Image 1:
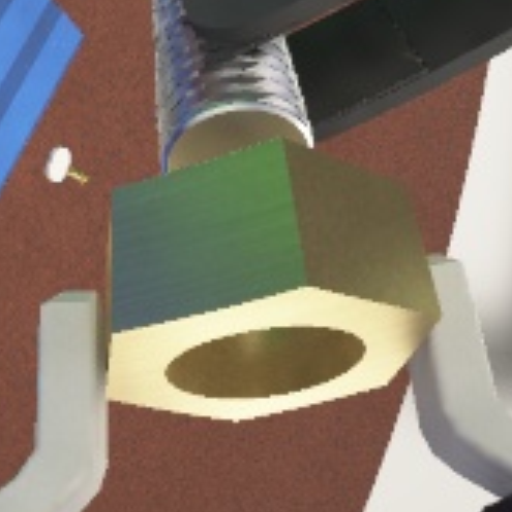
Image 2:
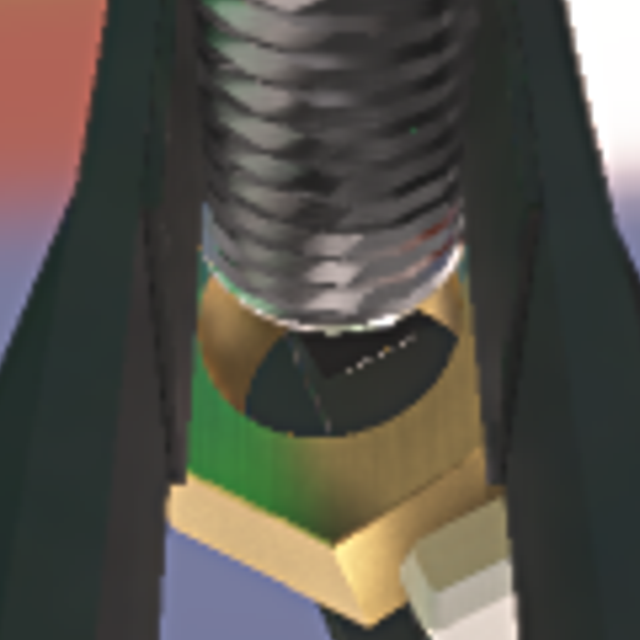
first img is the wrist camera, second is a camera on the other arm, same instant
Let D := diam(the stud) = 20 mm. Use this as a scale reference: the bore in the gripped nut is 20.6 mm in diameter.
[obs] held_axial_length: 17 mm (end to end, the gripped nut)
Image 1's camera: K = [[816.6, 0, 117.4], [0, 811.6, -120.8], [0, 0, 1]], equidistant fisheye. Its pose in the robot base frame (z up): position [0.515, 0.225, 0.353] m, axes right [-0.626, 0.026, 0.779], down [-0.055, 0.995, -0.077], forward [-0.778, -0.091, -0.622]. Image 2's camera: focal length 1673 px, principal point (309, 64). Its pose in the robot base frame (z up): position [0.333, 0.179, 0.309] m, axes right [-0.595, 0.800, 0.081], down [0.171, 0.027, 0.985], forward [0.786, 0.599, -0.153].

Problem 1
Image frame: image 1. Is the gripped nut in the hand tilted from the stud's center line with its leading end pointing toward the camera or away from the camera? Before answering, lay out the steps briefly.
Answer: Leading end at (249, 232)
10 mm back along its center line: (259, 308)
If it were straight, that would be at (260, 299)
The difference has a component of 10.3 px away from the camera
At about 5.36 px/mm, that's 10.3 / 5.36 = 1.9 mm
Its tail end leans asin(1.9 / 10) = 11° that way, so its leading end points toward the camera
Answer: Toward
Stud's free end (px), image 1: (239, 164)
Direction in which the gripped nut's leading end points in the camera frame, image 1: [0.00, -0.56, 0.83]
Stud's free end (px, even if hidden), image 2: (331, 221)
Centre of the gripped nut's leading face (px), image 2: (328, 312)
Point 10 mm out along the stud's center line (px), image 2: (330, 298)
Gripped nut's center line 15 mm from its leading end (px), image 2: (359, 398)
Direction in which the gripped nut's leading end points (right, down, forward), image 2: [-0.18, -0.59, -0.79]
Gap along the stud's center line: 11.9 mm
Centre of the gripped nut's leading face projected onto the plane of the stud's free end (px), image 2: (330, 221)
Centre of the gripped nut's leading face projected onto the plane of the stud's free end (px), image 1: (239, 163)
